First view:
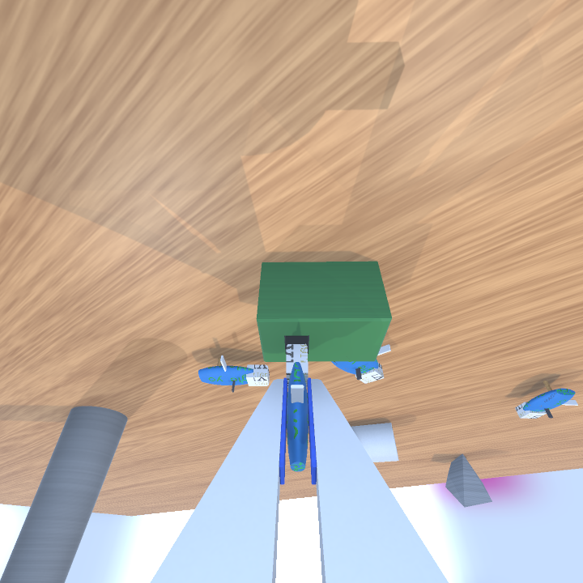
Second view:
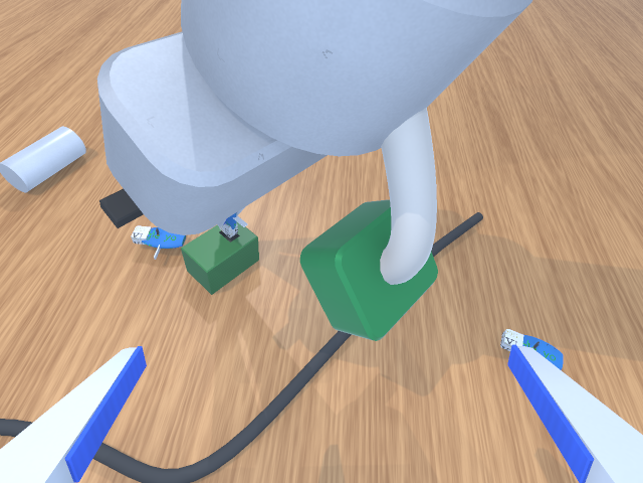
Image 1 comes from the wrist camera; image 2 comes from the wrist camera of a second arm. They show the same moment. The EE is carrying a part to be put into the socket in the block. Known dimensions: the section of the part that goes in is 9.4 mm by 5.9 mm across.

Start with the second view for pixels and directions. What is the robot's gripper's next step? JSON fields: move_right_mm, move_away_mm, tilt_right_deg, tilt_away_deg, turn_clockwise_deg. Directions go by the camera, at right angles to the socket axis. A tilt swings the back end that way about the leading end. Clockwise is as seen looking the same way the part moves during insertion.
{"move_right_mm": 0.0, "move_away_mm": 0.0, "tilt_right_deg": 0, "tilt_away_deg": 0, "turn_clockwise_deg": 0}
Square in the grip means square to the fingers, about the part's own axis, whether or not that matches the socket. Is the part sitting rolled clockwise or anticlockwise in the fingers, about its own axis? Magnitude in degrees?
0°
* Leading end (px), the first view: (296, 351)
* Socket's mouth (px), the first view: (296, 345)
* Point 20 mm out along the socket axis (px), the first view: (297, 412)
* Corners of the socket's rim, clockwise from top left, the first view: (284, 335), (309, 335), (308, 353), (285, 354)
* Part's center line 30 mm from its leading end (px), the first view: (297, 464)
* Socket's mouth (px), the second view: (229, 234)
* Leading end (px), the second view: (229, 231)
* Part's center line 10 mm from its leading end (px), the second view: (227, 219)
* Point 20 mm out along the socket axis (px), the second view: (226, 210)
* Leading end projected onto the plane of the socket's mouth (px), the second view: (229, 234)
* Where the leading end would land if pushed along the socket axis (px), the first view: (296, 345)
